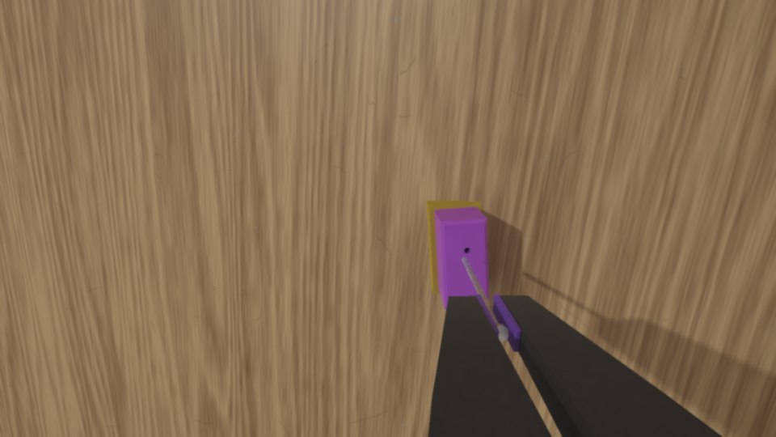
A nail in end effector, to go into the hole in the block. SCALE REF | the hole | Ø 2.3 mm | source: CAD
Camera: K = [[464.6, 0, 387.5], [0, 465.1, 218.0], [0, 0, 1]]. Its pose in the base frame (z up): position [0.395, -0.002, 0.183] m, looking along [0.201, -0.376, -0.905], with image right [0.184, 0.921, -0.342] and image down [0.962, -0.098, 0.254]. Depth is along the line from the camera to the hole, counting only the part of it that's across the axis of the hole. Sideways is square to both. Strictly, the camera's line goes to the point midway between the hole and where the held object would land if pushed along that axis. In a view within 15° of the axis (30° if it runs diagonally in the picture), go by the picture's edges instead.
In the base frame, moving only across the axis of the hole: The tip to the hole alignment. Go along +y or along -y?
+y
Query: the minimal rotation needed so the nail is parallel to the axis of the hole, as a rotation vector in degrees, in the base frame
[0, 0, 0]
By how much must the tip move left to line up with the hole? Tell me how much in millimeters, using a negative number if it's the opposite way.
-2.3
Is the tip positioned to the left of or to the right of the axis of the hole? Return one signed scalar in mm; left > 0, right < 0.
2.3
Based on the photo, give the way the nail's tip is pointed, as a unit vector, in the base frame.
[-0.04, -0.34, -0.94]
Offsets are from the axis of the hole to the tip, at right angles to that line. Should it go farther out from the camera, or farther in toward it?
Farther out from the camera, 1.3 mm.
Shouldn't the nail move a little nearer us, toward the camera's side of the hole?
No
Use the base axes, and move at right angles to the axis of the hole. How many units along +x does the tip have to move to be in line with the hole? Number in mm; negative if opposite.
0.5
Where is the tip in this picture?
[463, 256]
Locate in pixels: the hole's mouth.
[467, 250]
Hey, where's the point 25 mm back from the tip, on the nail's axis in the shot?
[476, 283]
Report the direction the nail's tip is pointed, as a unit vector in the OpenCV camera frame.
[0.00, -0.24, 0.97]
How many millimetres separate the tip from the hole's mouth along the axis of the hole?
6.8 mm
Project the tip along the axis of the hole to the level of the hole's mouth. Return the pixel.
[459, 250]
